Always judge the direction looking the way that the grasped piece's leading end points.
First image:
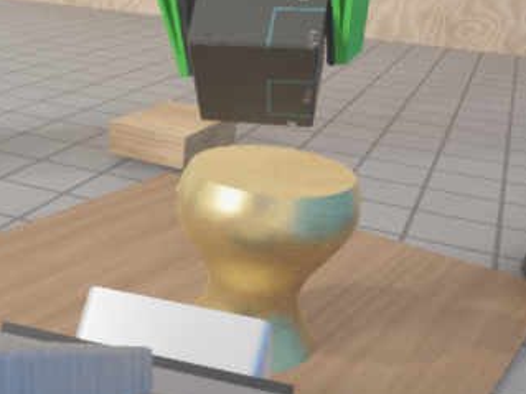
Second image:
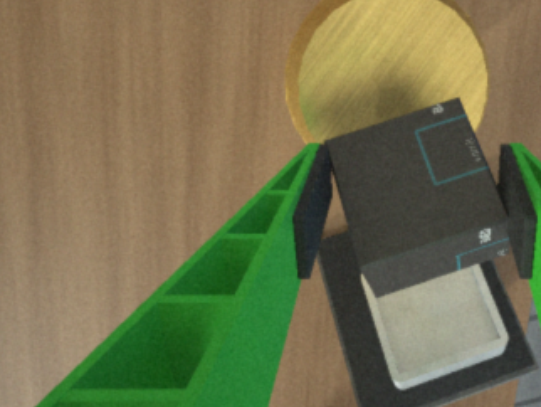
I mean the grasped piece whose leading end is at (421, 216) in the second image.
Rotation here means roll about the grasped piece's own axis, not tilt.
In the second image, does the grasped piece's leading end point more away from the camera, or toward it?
away
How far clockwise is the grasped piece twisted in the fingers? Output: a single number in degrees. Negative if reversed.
-17.5
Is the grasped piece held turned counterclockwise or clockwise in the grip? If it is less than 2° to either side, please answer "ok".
counterclockwise
